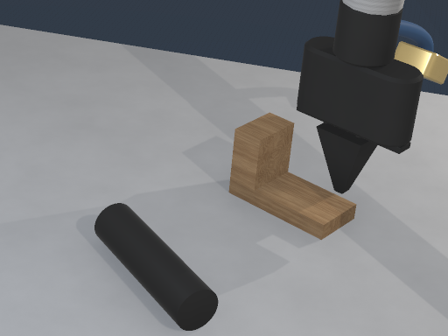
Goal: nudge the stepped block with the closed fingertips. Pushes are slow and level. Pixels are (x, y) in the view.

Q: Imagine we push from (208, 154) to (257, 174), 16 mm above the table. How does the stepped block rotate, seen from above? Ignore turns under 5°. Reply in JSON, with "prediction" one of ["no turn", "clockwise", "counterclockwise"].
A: {"prediction": "no turn"}
